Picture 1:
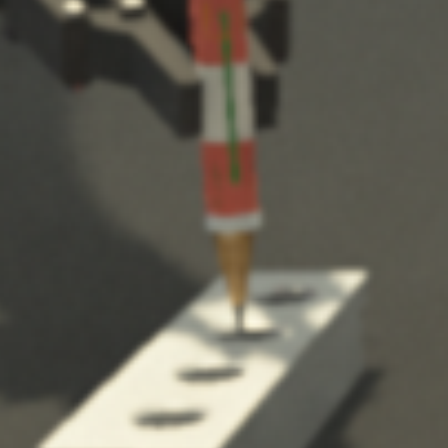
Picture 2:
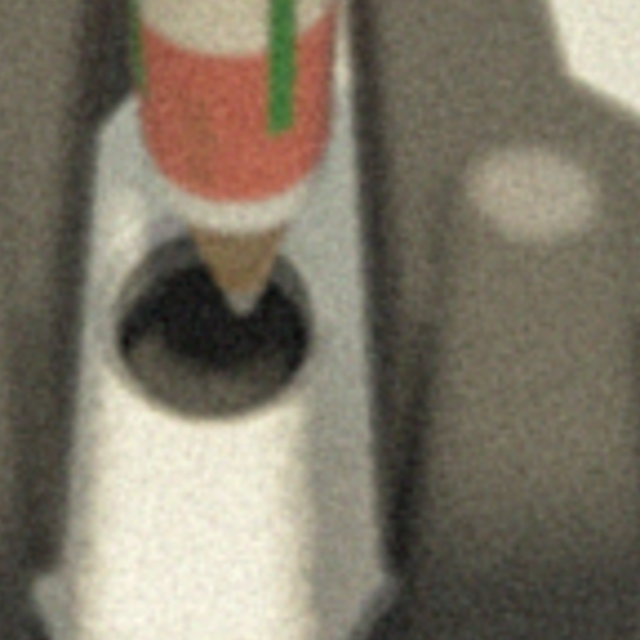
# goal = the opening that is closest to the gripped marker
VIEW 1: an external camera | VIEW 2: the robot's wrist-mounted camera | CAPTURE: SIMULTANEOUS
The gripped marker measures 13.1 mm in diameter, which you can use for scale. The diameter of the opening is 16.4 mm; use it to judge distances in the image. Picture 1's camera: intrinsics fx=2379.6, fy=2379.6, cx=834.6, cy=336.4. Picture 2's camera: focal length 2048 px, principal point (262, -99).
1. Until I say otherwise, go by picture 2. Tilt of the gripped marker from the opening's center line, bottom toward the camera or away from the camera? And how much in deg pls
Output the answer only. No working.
Away, 2 degrees

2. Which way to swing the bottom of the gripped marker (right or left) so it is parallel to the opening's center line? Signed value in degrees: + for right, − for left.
-1

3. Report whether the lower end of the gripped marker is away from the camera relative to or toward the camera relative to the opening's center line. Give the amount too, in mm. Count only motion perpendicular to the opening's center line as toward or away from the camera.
Away, 0.1 mm

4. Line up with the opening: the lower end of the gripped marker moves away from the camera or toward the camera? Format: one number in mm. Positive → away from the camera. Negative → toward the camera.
-0.1
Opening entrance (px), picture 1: (249, 331)
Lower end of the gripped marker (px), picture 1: (240, 328)
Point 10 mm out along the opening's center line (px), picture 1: (246, 294)
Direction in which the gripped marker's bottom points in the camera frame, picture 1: [0.00, 0.96, 0.26]
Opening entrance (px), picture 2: (213, 312)
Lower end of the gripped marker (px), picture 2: (242, 306)
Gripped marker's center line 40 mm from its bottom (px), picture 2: (234, 49)
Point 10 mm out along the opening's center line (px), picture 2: (213, 256)
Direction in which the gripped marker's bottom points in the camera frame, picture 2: [0.00, 0.57, 0.82]
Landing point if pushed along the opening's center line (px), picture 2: (242, 312)
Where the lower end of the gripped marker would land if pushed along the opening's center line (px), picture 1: (240, 332)
